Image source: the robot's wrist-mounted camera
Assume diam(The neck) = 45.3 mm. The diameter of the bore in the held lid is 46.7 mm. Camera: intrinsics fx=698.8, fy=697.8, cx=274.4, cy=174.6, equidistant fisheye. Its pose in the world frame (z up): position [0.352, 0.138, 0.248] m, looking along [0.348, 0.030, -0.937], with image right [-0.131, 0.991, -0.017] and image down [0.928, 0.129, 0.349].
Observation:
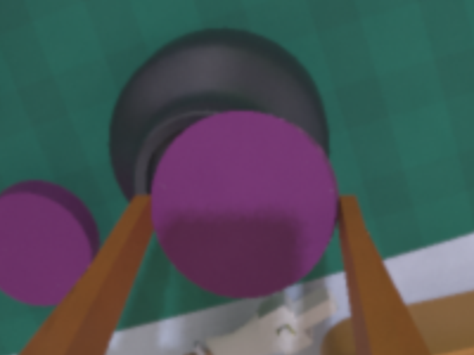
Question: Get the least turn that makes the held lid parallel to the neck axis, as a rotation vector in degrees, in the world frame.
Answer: [-11, 16, 0]
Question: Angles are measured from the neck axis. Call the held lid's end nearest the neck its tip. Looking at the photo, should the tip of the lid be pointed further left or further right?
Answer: It should be pointed further left.
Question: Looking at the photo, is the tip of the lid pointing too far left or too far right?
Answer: It's pointing too far right.
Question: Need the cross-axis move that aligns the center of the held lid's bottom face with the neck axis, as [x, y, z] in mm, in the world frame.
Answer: [1.2, -13.8, 0.0]
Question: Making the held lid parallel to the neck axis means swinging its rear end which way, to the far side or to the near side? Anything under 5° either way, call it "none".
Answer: far side
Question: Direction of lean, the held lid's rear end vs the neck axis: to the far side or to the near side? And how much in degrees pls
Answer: 15° to the near side
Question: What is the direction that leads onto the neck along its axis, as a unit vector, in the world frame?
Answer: [0.00, 0.00, -1.00]
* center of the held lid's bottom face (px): [251, 201]
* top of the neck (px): [206, 184]
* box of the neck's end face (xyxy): [135, 114, 278, 249]
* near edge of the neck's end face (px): [220, 116]
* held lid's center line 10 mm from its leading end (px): [243, 204]
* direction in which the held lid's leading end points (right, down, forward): [0.16, -0.05, 0.99]
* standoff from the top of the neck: 11 mm
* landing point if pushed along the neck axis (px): [252, 186]
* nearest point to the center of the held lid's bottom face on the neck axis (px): [202, 199]
